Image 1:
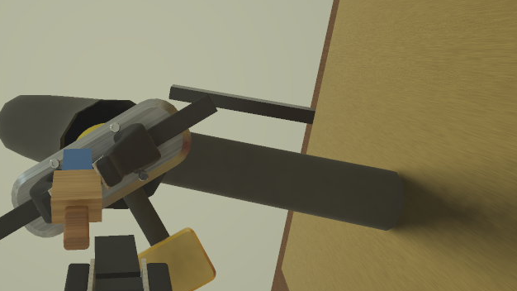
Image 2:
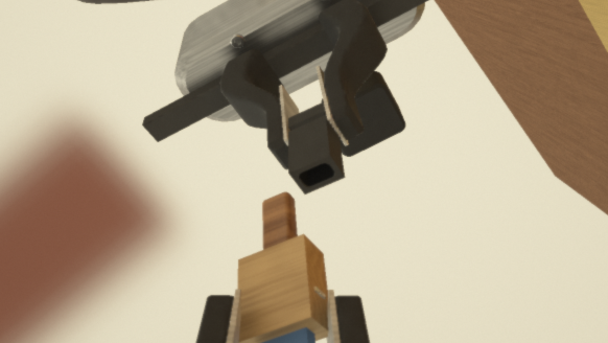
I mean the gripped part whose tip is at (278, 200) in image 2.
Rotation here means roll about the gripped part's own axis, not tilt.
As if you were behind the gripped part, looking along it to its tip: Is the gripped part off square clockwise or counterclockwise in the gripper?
Counterclockwise
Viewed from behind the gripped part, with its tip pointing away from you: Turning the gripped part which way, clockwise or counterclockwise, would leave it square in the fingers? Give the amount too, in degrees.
31 degrees clockwise
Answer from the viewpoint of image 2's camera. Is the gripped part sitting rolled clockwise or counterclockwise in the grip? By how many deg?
31 degrees counterclockwise
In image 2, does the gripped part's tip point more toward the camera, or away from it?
Away
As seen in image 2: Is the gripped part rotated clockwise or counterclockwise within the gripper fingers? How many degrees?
31 degrees counterclockwise
